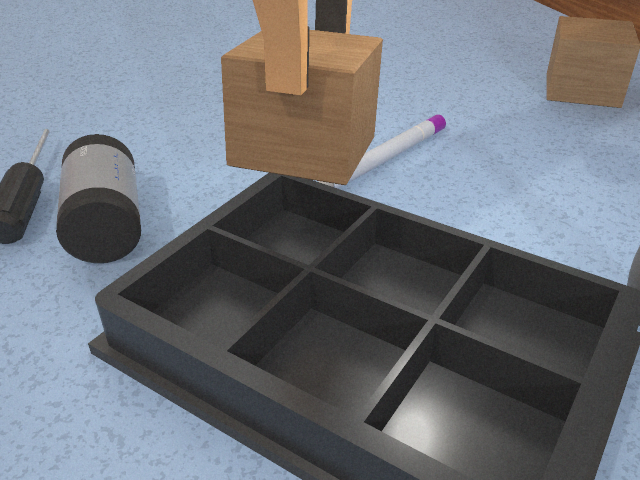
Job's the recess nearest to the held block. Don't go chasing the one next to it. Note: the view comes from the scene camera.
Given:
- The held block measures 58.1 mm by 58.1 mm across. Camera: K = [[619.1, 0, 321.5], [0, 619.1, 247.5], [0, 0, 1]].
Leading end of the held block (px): [304, 151]
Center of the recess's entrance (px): [293, 215]
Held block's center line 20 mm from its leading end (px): [305, 113]
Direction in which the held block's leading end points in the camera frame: [-0.04, 0.84, 0.54]
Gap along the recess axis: 32 mm
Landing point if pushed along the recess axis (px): [305, 205]

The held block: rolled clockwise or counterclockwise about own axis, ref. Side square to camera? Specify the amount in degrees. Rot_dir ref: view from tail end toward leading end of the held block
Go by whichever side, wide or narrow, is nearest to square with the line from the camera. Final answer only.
17° clockwise

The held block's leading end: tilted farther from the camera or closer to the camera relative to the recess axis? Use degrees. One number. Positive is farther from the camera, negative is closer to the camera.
-4

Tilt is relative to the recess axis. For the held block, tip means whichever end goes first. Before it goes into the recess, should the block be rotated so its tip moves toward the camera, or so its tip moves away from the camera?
It should be rotated so its tip moves away from the camera.

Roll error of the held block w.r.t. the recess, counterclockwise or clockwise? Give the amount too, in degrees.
17° counterclockwise

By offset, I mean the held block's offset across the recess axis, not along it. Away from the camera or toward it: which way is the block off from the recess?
away

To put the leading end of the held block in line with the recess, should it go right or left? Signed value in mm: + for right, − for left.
-7

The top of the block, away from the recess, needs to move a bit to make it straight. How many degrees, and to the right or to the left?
3° to the left

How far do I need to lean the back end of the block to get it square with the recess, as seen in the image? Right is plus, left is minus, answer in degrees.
-3°
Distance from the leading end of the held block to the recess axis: 11 mm
